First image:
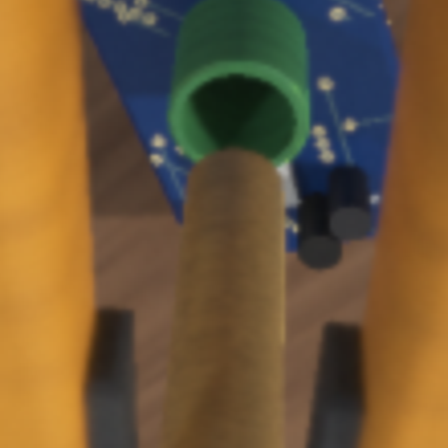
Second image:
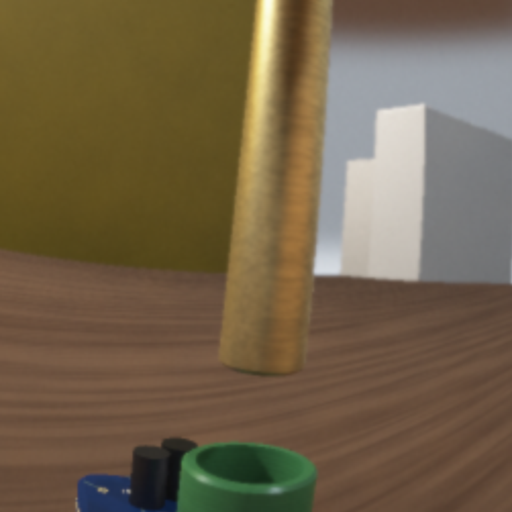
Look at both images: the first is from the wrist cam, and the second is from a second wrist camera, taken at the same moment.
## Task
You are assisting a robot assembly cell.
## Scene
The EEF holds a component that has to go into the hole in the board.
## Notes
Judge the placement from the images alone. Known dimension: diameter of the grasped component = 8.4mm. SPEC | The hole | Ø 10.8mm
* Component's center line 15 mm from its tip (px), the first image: x=229, y=293
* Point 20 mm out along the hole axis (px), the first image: x=232, y=248
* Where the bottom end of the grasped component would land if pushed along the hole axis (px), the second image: x=250, y=464
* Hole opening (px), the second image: x=250, y=463
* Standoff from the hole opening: 11.1 mm
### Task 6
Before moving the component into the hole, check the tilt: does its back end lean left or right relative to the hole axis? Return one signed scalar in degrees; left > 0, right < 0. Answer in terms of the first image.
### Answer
0
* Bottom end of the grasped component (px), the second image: x=261, y=367
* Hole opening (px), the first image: x=238, y=122
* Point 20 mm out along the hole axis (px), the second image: x=269, y=283
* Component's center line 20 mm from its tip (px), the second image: x=280, y=175
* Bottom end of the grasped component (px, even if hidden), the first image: x=235, y=184
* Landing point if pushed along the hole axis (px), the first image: x=238, y=119
